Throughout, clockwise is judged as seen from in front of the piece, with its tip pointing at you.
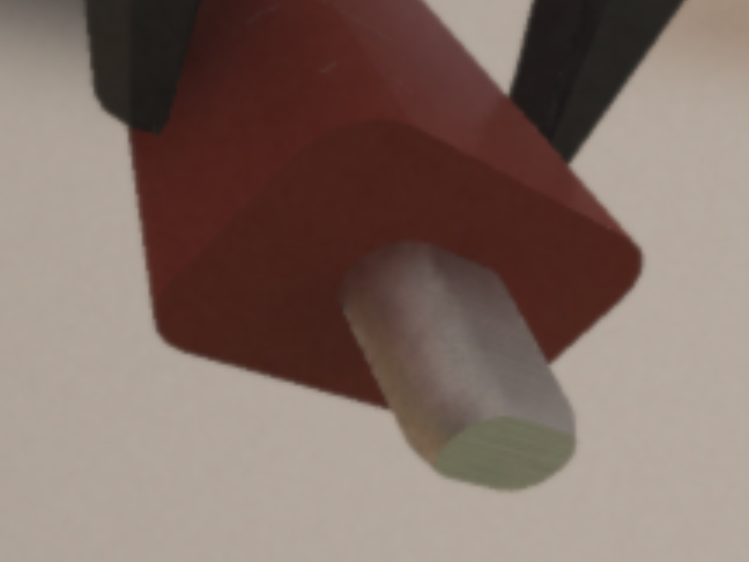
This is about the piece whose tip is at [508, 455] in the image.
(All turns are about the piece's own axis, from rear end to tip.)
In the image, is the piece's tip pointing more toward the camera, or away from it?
toward
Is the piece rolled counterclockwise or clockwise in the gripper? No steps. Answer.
clockwise
